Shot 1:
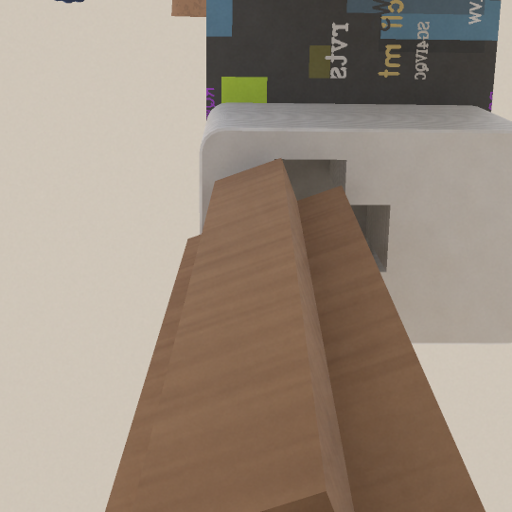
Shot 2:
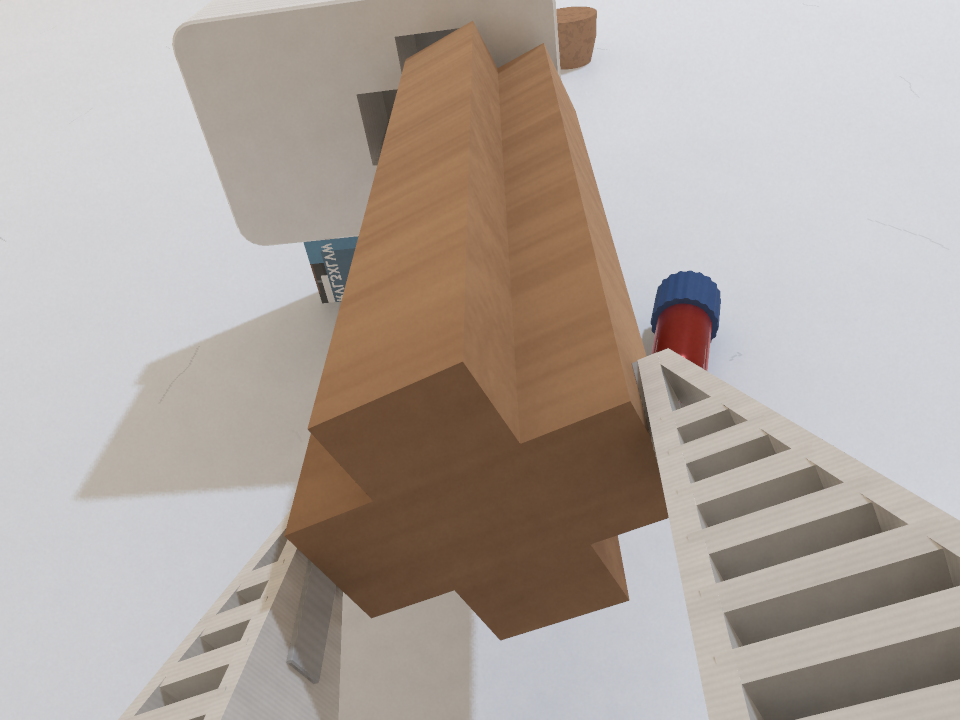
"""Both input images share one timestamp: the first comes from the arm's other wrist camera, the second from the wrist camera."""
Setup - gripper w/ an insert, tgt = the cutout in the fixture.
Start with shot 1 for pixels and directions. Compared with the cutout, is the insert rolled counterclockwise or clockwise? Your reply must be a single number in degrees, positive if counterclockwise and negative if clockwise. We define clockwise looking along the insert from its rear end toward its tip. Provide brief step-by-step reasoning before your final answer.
Across its tip, its midline runs from (200, 269) to (352, 217)
Matched to the cutout, that would run from (194, 242) to (356, 244)
So it's rolled about 21° counterclockwise
So: +21
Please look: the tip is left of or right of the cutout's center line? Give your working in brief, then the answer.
Tip at (275, 243), cutout at (308, 238)
Gap along the axis ≈ 2.7 mm
Pushed straight in, it lands at (275, 239)
Its miss has a component of 32.4 px left
Scale that way ≈ 4.14 px/mm
Offset = 32.4 / 4.14 = 7.8 mm
So: left
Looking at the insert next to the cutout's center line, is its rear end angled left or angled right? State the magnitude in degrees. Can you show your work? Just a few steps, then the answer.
Tip at (275, 243)
50 mm back along its center line: (281, 338)
If it were straight, that would be at (291, 337)
The difference has a component of 9.1 px left
At about 5.85 px/mm, that's 9.1 / 5.85 = 1.6 mm
Its rear end leans asin(1.6 / 50) = 2° that way, so its tip points right
So: left, 2 degrees
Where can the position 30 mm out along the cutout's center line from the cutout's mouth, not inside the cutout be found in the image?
(322, 285)
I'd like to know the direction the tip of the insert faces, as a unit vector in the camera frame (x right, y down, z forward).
[0.00, -0.23, 0.97]
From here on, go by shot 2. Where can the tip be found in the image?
(482, 119)
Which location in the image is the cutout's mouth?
(448, 120)
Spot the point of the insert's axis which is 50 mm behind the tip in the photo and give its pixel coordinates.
(482, 221)
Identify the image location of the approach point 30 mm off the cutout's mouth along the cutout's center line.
(438, 175)
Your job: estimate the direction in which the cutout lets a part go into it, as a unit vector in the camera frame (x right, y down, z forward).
[0.03, -0.61, 0.79]
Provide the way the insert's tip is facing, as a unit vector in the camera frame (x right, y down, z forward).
[0.00, -0.60, 0.80]
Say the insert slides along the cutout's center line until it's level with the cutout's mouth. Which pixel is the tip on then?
(482, 115)
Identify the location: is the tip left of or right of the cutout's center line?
right
